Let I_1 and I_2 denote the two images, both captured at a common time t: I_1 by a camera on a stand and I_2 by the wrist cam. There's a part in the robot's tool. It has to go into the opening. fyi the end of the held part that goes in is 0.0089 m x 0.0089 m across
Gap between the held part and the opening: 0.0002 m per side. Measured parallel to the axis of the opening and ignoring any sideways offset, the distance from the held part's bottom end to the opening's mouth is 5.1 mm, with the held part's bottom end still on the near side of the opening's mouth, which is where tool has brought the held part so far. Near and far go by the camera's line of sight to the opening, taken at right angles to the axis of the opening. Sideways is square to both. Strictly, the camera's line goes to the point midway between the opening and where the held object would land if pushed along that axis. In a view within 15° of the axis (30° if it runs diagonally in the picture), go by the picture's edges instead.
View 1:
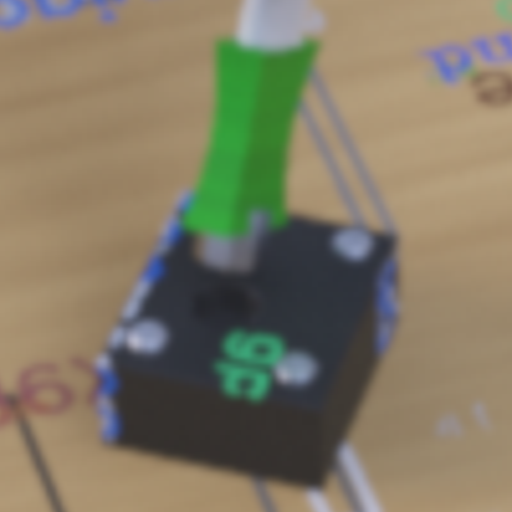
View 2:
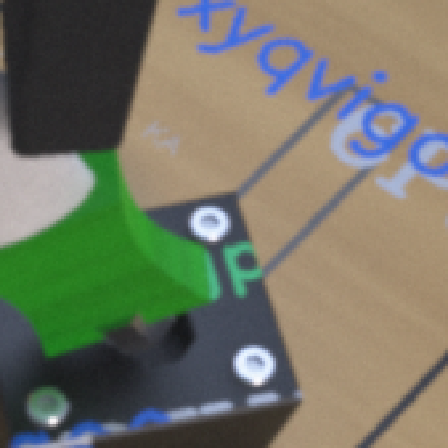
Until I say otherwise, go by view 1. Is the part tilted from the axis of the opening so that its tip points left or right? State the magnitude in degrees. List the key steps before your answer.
Tip at (227, 262)
30 mm back along its center line: (266, 56)
If it were straight, that would be at (222, 100)
The difference has a component of 46.5 px right
At about 7.21 px/mm, that's 46.5 / 7.21 = 6.4 mm
Its top leans asin(6.4 / 30) = 12° that way, so its tip points left
=> Left, 12°

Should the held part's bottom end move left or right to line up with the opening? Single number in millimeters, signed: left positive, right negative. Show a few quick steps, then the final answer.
Tip at (227, 262), opening at (225, 305)
Gap along the axis ≈ 5.1 mm
Pushed straight in, it lands at (228, 289)
Its miss has a component of 3.2 px right
Scale that way ≈ 7.03 px/mm
Offset = 3.2 / 7.03 = 0.5 mm
=> 0.5

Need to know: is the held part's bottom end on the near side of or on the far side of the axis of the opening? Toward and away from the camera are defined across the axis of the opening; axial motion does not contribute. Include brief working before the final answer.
View 1: tip at (227, 262), opening at (225, 305)
View 2: tip at (139, 321), opening at (156, 331)
Let g be the gap along the axis, d the offset away from view 1's camera, and s the offset to the right in view 1
s ≈ 0.5 mm
In view 1 it looks 6.1 mm out along the axis: 0.73 g + 0.68 d = 6.1
In view 2 it looks 0.6 mm out along the axis: 0.53 g - 0.67 d + 0.52 s = 0.6
Solving: g = 5.1 mm, d = 3.5 mm
=> Far side

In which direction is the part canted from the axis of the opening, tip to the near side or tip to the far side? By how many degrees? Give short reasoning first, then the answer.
If it were straight, the part would be seen about 48° from end-on
It's seen about 78° from end-on
Its top leans 78 - 48 = 30° to the far side, so its tip points to the near side
=> Near side, 30°

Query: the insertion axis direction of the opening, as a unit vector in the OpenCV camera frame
[-0.03, 0.67, 0.74]

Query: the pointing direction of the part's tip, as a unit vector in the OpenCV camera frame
[-0.21, 0.94, 0.27]

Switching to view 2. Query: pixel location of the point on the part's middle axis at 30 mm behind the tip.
(31, 218)

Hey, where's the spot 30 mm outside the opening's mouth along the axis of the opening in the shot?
(213, 186)

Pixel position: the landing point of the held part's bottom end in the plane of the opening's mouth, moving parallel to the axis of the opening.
(132, 341)
